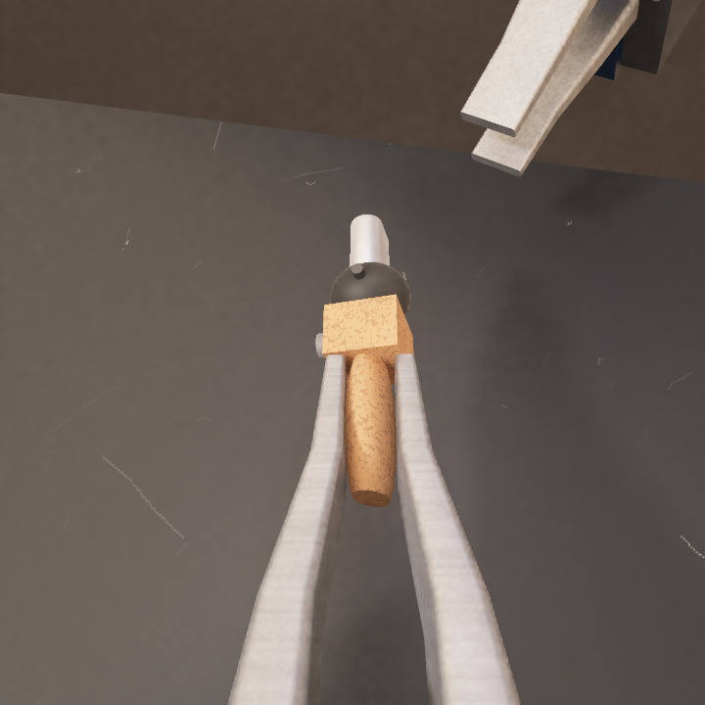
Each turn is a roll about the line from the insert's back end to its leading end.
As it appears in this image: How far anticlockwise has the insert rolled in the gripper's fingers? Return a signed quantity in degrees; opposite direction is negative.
+14
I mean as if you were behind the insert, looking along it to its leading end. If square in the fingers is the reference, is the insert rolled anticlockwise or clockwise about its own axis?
Anticlockwise
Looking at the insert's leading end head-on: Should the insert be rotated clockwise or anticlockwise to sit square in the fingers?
Anticlockwise
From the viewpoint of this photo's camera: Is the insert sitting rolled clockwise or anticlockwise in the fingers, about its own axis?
Anticlockwise
